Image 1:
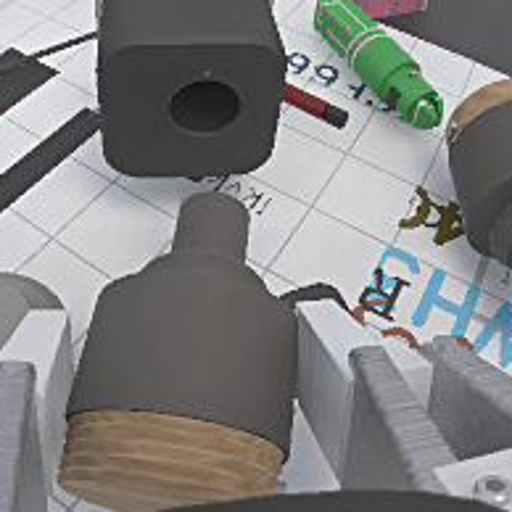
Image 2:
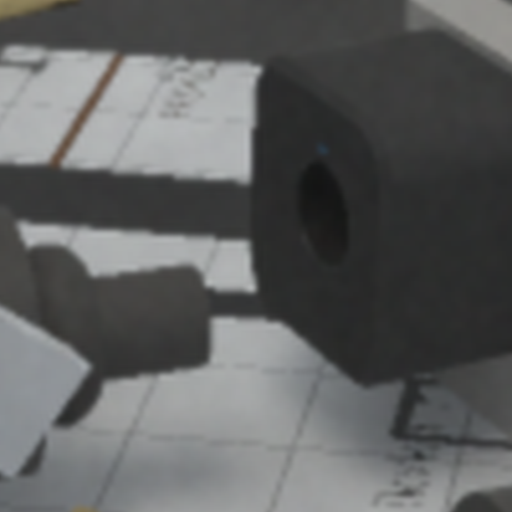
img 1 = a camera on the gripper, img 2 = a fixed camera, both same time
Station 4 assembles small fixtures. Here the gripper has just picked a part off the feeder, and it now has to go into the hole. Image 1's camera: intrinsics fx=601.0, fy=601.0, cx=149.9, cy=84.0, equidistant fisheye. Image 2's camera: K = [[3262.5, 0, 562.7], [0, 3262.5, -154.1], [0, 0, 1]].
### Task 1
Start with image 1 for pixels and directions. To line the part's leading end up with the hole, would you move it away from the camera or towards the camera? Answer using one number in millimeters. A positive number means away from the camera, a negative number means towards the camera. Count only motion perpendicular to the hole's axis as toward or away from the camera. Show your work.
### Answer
Image 1: tip at (214, 213), hole at (204, 109)
Image 2: tip at (199, 315), hole at (321, 214)
Let g be the gap along the axis, d the offset away from image 1's camera, and s the offset to the right in image 1
s ≈ -0.5 mm
In image 1 it looks 28.7 mm out along the axis: 0.67 g + 0.74 d = 28.7
In image 2 it looks 13.8 mm across the axis (down is positive): 0.94 d + 0.33 s = 13.8
Solving: g = 26.4 mm, d = 14.9 mm
So: -14.9
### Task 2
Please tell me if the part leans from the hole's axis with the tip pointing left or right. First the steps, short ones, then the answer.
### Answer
Tip at (214, 213)
50 mm back along its center line: (186, 382)
If it were straight, that would be at (231, 383)
The difference has a component of 45.3 px left
At about 4.44 px/mm, that's 45.3 / 4.44 = 10.2 mm
Its back end leans asin(10.2 / 50) = 12° that way, so its tip points right
So: Right
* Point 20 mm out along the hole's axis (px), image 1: (210, 159)
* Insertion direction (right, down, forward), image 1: [-0.01, -0.63, 0.77]
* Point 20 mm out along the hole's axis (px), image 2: (228, 233)
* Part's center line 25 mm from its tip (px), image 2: (68, 333)
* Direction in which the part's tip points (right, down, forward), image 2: [0.93, -0.08, 0.35]
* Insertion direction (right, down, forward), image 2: [0.84, -0.12, 0.53]
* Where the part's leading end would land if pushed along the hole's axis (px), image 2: (323, 287)
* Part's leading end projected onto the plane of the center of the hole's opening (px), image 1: (207, 145)
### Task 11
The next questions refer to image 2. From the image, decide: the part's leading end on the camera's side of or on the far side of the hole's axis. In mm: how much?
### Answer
Far side, 5.5 mm
